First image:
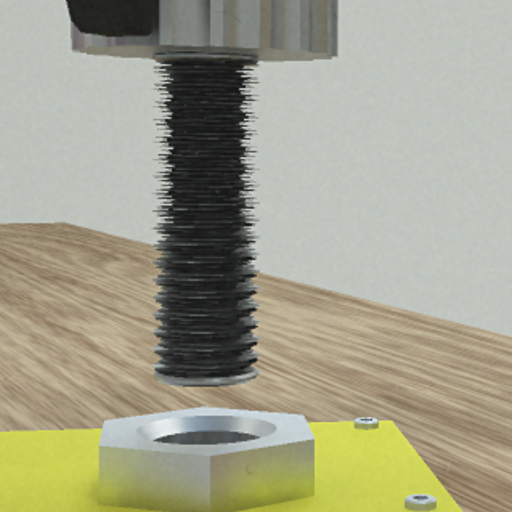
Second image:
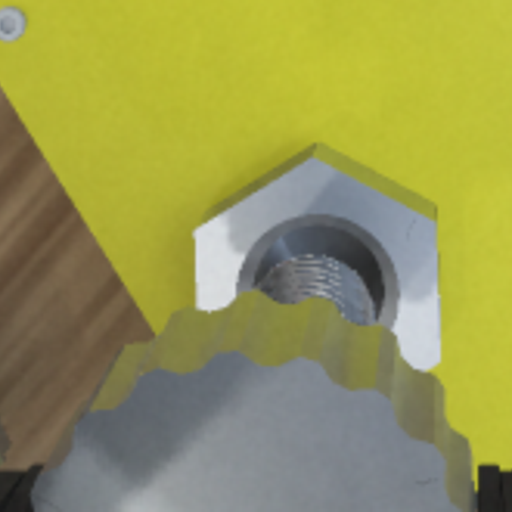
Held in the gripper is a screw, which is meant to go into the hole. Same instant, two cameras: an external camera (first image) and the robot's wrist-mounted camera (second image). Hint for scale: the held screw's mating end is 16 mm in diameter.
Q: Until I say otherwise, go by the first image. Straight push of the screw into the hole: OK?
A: Yes. It's lined up and straight, so guide it straight in.
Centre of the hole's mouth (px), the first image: (206, 429)
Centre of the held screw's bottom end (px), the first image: (206, 378)
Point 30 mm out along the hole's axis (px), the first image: (206, 229)
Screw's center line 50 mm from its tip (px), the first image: (206, 40)
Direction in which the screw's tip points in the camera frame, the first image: [-0.01, 1.00, 0.08]
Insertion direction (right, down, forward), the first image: [-0.01, 1.00, 0.08]
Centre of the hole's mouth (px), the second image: (317, 296)
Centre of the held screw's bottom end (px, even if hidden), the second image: (311, 317)
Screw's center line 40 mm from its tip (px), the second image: (276, 462)
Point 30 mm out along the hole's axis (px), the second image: (294, 389)
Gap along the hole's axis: 8 mm
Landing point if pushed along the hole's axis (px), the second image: (317, 295)
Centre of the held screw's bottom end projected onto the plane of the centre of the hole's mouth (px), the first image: (206, 429)
